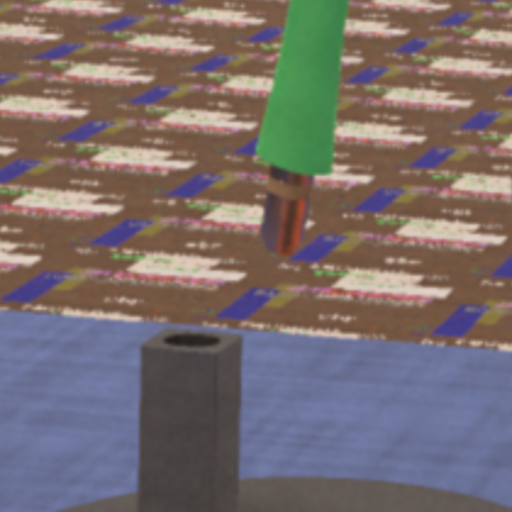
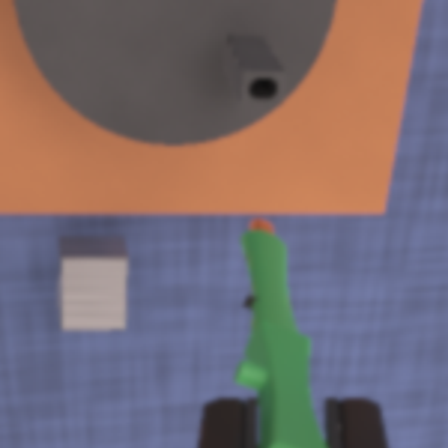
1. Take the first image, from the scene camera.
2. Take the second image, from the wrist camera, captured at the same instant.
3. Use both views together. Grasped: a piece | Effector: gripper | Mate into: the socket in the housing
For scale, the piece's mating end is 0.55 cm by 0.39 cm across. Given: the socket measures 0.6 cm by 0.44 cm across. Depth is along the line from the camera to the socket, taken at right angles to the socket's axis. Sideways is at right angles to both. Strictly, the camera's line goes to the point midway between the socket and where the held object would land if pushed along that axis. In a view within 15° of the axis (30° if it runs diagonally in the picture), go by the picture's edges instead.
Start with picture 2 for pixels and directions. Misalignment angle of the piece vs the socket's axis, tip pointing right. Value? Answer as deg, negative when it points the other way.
6
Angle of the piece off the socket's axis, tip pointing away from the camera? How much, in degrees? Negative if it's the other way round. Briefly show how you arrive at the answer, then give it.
Tip at [260, 224]
50 mm back along its center line: [275, 331]
If it were straight, that would be at [315, 349]
The difference has a component of 30.9 px closer to the camera
At about 4.45 px/mm, that's 30.9 / 4.45 = 6.9 mm
Its back end leans asin(6.9 / 50) = 8° that way, so its tip points farther from the camera
Answer: 8
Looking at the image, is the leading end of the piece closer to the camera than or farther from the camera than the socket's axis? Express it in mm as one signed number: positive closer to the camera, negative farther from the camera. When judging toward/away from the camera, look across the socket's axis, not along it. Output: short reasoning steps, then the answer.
Picture 2: tip at [260, 224], socket at [263, 88]
Picture 1: tip at [279, 249], socket at [191, 340]
Let g be the gap along the axis, d the offset away from picture 2's camera, and s the offset to the right in picture 2
s ≈ -13.1 mm
In picture 2 it looks 24.3 mm out along the axis: 0.4 g + 0.91 d + 0.06 s = 24.3
In picture 1 it looks 10.5 mm out along the axis: 0.96 g + 0.29 d - 0.04 s = 10.5
Solving: g = 2.4 mm, d = 26.5 mm
Answer: -26.5
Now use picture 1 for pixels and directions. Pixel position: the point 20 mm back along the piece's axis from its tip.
[304, 94]
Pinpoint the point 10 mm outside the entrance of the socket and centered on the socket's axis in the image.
[193, 252]
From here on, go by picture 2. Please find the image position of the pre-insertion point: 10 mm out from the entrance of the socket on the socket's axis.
[273, 107]
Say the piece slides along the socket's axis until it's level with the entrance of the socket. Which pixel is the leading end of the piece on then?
[258, 219]
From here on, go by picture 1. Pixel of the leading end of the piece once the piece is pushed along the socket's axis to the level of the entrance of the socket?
[279, 269]
